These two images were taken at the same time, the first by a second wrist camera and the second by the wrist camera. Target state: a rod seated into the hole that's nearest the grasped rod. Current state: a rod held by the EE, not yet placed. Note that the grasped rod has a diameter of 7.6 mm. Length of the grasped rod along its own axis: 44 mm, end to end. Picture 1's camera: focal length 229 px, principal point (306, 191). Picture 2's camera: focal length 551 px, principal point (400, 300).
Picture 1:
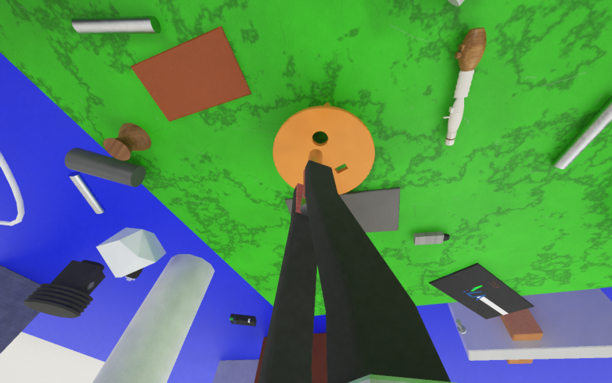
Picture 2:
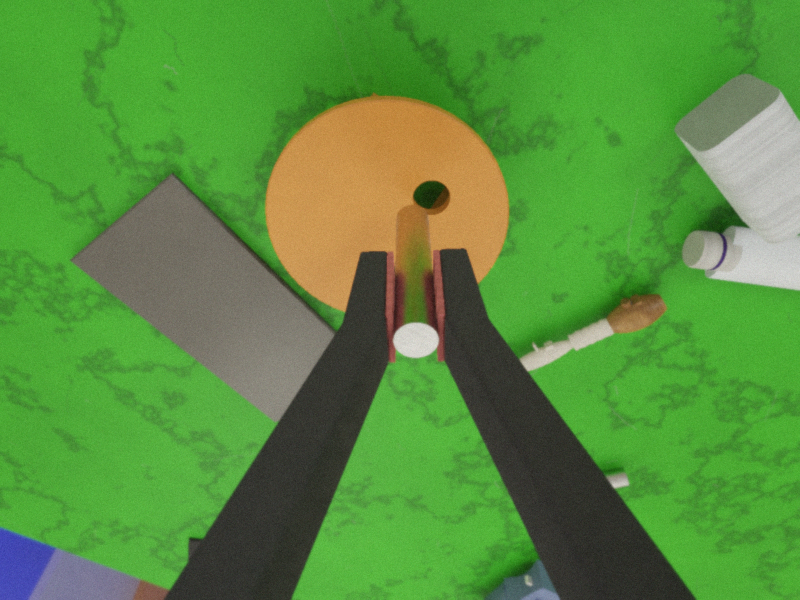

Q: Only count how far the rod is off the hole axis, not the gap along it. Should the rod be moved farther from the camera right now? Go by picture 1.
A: No
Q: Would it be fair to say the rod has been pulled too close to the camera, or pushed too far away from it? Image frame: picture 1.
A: pushed
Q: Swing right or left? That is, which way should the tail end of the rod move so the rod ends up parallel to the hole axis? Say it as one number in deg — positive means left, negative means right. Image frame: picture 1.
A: 0
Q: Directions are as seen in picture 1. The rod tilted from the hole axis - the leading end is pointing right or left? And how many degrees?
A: 0°
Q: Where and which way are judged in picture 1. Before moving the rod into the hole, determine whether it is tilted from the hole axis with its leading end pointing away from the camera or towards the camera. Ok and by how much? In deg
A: 0°
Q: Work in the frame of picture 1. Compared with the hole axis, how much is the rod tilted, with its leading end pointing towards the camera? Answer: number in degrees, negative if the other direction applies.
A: 0
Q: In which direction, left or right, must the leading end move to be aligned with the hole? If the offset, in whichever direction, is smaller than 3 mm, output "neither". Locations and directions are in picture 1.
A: neither
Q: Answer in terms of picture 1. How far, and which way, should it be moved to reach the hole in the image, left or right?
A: 1.3 mm right
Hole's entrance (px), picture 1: (320, 138)
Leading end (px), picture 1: (315, 155)
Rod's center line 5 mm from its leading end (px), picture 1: (315, 159)
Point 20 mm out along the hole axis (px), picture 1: (318, 156)
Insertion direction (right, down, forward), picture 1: [0.09, -0.63, 0.77]
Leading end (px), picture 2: (412, 219)
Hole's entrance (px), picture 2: (431, 198)
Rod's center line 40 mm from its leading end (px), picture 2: (415, 325)
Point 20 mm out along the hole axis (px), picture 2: (435, 237)
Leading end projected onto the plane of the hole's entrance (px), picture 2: (411, 199)
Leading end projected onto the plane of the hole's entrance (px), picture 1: (317, 146)
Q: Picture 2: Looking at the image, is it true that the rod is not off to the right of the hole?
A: Yes
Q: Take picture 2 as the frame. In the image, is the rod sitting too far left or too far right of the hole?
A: Left
